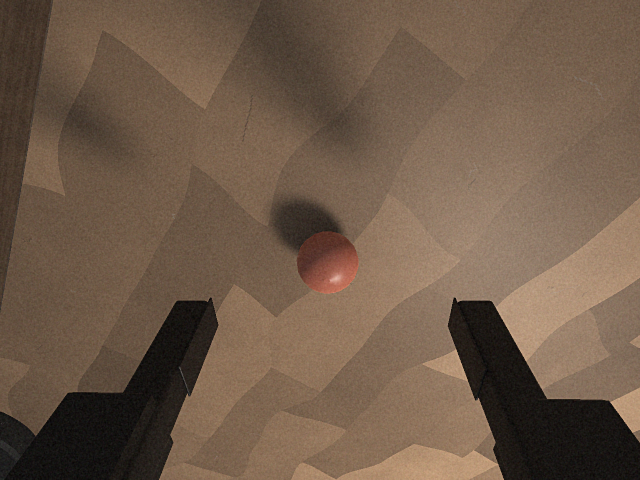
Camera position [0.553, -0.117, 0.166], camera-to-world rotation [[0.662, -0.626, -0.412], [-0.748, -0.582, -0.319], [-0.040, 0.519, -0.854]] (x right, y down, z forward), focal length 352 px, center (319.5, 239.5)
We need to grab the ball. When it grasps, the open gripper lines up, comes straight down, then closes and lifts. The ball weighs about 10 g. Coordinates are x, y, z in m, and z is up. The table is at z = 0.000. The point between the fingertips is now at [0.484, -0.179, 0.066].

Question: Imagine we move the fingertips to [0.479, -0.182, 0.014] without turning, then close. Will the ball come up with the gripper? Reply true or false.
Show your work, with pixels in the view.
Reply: Open fingertips: [245, 251] and [419, 249]
Their height above the table: 0.014 m
Way in: clear.
The fingers overlap it by 0.017 m from their tips.
Width at the pads: 0.031 m
Once gripped, the pads press on it head-on.
Weight: about 10 g
Center of mass: [327, 262], 0.006 m horizontally from the middle of where it's gripped
The pads can hold that.
Answer: true
